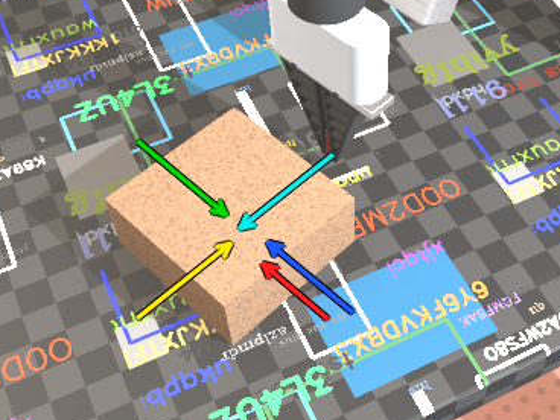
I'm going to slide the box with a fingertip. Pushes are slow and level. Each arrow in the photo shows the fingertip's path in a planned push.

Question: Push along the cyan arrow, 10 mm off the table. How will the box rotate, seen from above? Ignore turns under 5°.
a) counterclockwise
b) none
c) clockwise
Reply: b
